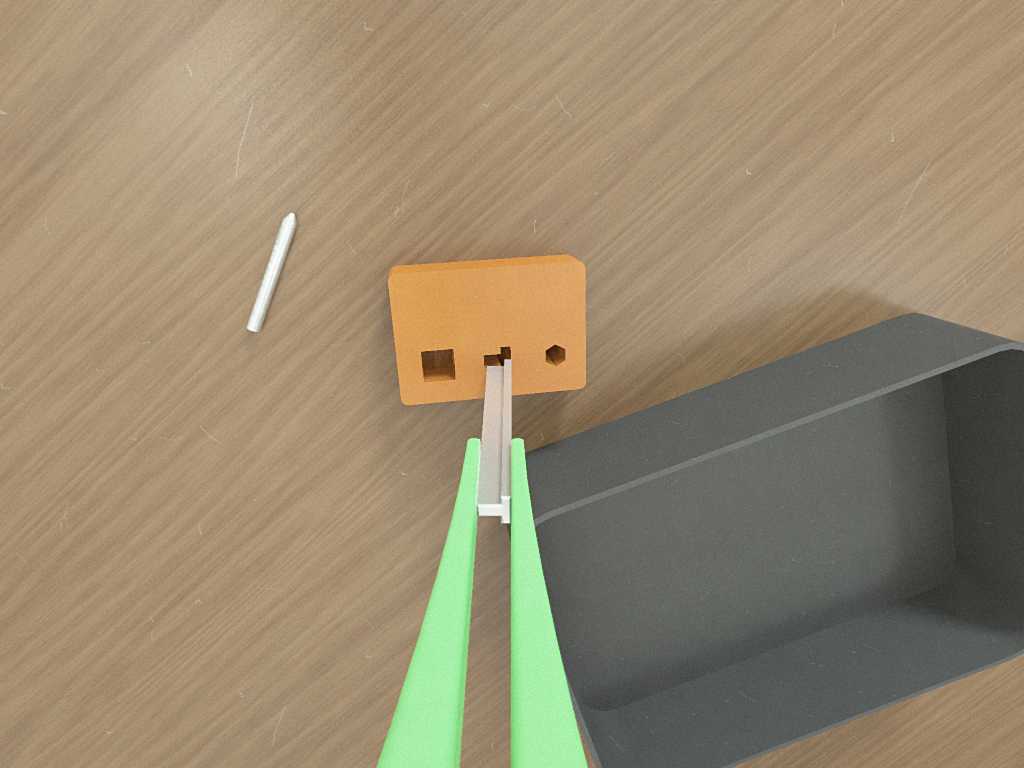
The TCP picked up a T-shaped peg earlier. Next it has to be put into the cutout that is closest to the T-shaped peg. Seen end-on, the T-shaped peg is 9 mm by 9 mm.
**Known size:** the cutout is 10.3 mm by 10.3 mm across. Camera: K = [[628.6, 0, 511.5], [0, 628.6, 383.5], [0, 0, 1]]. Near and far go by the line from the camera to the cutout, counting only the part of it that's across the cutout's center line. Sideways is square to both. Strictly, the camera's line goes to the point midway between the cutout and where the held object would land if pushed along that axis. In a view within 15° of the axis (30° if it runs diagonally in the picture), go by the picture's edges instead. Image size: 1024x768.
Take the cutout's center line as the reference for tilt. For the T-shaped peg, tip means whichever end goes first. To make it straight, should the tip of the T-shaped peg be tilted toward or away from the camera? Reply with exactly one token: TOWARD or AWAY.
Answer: AWAY
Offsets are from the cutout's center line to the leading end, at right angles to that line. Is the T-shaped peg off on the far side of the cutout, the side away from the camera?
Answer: Yes
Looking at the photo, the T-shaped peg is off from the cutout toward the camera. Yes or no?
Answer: No
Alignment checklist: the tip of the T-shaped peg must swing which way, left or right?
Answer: left
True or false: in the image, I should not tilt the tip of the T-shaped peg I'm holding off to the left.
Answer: False
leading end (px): (499,369)
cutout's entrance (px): (497,360)
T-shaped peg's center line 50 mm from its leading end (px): (496,445)
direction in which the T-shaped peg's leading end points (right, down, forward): [0.00, -0.48, 0.88]
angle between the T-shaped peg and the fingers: 0.0 degrees
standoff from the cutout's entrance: 2.2 mm
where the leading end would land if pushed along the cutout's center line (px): (498,368)
